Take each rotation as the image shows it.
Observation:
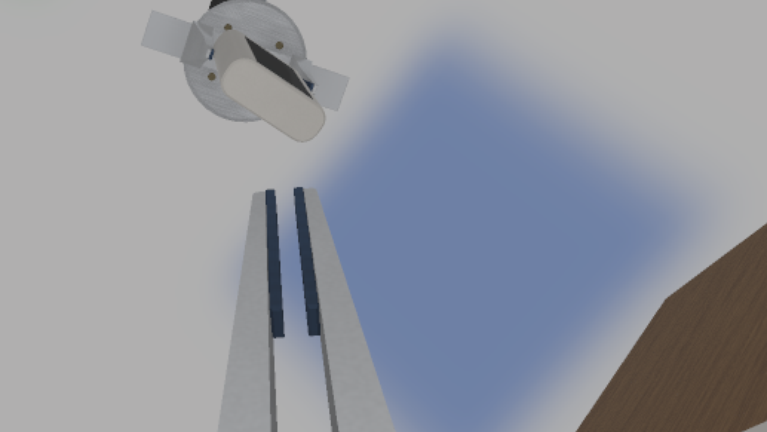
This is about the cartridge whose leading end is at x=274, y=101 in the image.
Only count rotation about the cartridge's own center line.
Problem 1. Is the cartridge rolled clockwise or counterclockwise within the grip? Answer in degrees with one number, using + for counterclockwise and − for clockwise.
-16
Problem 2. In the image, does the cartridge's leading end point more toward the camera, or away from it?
toward
